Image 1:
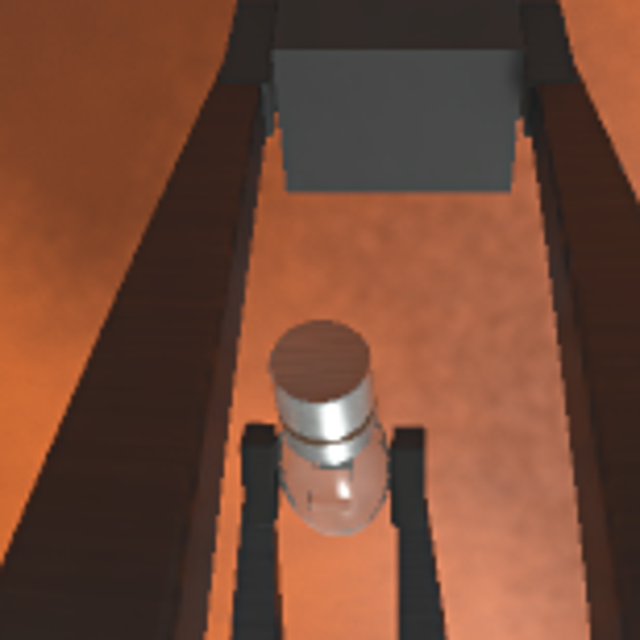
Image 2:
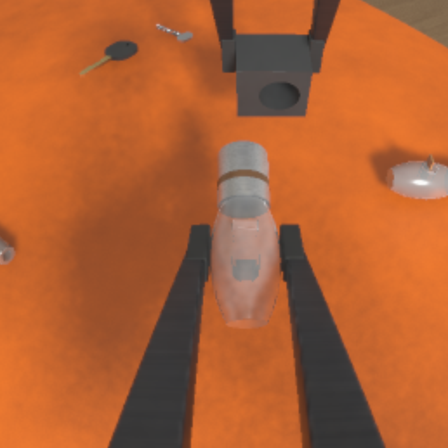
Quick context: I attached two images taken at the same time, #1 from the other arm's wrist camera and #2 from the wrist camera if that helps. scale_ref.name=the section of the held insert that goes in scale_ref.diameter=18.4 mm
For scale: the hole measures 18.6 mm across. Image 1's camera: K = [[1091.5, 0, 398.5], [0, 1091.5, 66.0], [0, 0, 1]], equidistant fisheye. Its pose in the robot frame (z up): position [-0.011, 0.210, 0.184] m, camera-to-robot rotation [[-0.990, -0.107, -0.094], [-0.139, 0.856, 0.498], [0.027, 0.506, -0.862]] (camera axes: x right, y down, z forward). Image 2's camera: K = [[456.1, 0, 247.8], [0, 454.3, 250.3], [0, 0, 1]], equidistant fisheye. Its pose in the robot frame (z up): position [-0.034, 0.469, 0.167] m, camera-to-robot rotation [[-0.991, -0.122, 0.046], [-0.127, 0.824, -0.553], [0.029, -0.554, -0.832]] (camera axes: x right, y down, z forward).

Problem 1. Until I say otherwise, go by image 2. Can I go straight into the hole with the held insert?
Not yet. Tilt the held insert's back end 3° toward the camera, pivoting on its leading end. Shift the held insert 0.016 m right and 0.015 m away from the camera. Then guide it straight in.
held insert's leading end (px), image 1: [319, 360]
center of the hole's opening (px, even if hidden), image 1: [417, 121]
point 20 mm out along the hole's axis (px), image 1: [416, 209]
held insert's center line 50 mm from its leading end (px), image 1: [337, 484]
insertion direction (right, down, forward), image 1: [0.00, -0.77, -0.63]
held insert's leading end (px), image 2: [242, 154]
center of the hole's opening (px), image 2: [279, 96]
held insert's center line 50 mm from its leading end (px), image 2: [246, 283]
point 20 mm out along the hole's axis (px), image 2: [282, 129]
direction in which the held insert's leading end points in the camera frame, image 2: [-0.03, -0.93, 0.37]
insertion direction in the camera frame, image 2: [-0.01, -0.91, 0.42]
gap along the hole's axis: 0.044 m
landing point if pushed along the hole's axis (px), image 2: [242, 73]
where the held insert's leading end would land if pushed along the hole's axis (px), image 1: [303, 186]
